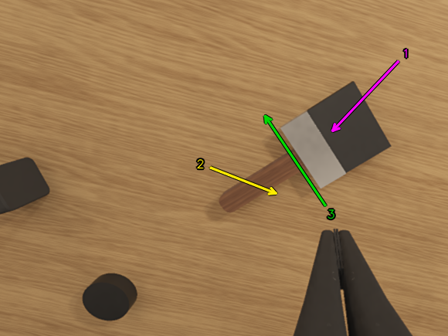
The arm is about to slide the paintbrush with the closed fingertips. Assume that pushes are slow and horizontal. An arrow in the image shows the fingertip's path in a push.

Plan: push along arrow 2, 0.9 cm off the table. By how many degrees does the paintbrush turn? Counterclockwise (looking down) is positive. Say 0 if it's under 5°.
21

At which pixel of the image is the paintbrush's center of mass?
[311, 150]

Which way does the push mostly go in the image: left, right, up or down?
right

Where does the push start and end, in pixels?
From [210, 167] to [275, 193]
